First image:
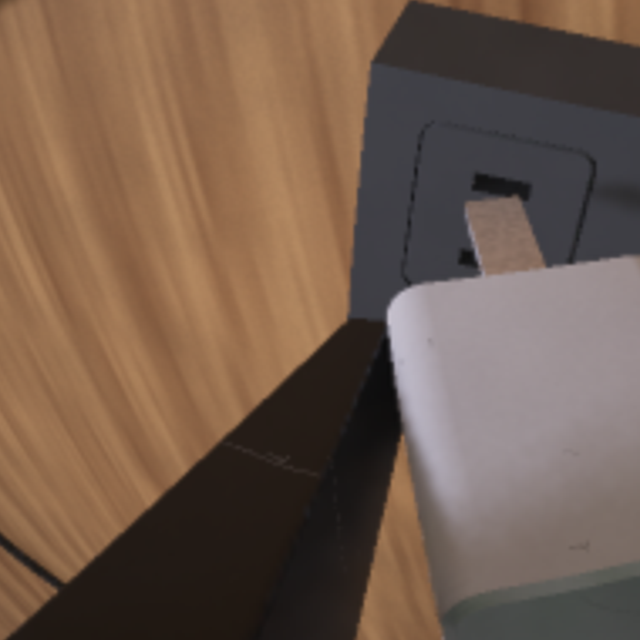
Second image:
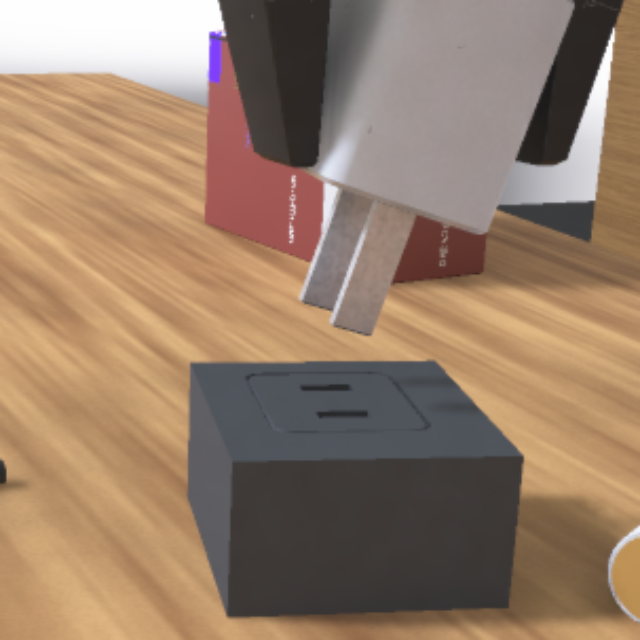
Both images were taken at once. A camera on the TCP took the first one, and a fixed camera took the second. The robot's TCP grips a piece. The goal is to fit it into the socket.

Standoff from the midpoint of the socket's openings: 11 mm
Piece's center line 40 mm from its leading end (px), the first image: (584, 523)
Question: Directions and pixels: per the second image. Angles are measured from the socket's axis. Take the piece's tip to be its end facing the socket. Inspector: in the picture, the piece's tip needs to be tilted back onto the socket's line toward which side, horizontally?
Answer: Right
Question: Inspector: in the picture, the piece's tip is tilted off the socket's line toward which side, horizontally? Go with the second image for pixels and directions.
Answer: Left
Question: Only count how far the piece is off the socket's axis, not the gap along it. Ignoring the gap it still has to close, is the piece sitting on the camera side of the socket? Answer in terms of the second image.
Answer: No
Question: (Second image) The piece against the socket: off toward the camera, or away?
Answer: away
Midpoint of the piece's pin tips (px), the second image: (333, 318)
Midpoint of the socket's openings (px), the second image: (334, 400)
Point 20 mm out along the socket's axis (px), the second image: (342, 264)
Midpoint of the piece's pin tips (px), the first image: (491, 246)
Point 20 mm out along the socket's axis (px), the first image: (472, 326)
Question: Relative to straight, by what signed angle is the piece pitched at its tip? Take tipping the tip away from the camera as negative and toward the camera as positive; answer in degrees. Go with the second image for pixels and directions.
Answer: +6°
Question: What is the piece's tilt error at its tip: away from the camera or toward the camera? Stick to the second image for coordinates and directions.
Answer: The tip is off by 6° toward the camera.
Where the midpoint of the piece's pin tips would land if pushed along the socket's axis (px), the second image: (329, 390)
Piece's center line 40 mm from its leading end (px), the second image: (432, 48)
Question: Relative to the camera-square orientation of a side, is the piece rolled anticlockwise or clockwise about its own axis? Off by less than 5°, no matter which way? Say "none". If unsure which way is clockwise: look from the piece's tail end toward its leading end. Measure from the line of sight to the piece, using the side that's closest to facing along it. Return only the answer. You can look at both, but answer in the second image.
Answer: Anticlockwise
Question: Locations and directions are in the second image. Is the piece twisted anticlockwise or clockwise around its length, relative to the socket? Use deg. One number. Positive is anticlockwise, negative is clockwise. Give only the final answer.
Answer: 10
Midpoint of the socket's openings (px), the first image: (493, 225)
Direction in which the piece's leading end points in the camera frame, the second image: [-0.33, 0.90, 0.27]
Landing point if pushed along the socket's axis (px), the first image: (502, 195)
